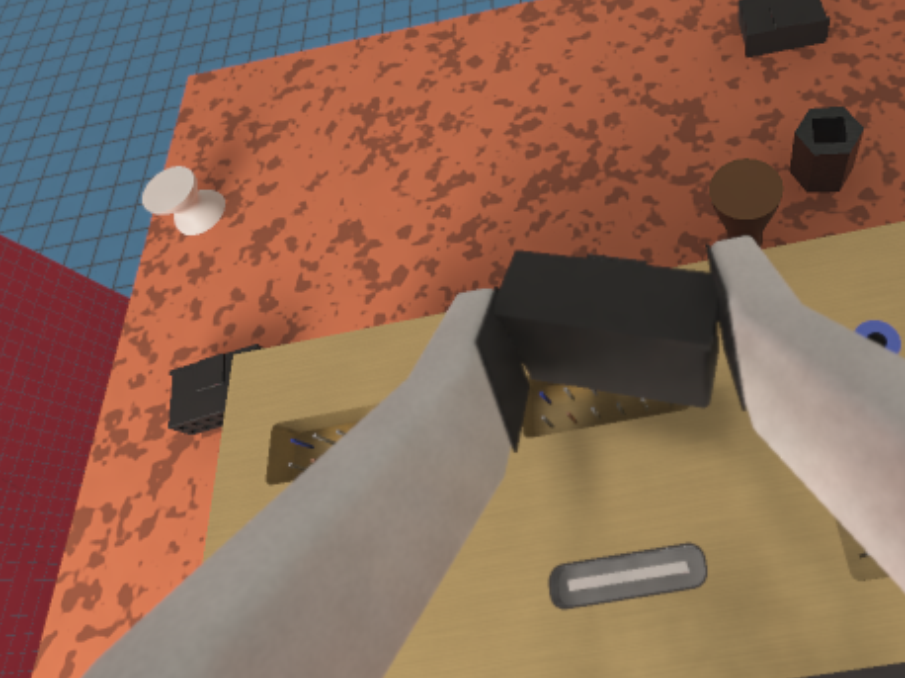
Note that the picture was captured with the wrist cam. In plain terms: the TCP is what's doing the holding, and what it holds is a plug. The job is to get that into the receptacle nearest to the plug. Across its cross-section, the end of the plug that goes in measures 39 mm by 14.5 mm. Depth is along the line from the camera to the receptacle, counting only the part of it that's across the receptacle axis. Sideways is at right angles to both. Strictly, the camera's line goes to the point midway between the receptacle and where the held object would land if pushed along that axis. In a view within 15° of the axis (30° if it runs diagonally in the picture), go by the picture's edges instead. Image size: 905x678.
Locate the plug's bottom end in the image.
[623, 363]
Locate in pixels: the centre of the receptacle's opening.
[602, 392]
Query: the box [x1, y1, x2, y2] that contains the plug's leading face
[528, 322, 720, 409]
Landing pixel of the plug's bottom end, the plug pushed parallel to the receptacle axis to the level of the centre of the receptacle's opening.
[633, 384]
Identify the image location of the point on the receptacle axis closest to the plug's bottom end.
[589, 372]
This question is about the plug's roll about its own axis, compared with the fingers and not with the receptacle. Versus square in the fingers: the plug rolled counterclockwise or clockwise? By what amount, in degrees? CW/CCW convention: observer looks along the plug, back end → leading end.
20° clockwise
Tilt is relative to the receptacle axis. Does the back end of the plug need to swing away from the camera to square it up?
No
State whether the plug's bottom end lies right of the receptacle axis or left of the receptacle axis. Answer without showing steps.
Right
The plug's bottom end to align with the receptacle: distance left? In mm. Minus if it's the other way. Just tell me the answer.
7
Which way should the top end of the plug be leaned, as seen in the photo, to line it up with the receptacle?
Left
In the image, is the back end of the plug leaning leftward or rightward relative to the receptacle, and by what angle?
Rightward, 6°
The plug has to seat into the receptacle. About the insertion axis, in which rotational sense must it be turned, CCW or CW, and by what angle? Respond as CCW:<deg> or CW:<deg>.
CCW:20
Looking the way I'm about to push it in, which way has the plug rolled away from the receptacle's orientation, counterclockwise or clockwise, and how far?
Clockwise, 20°.
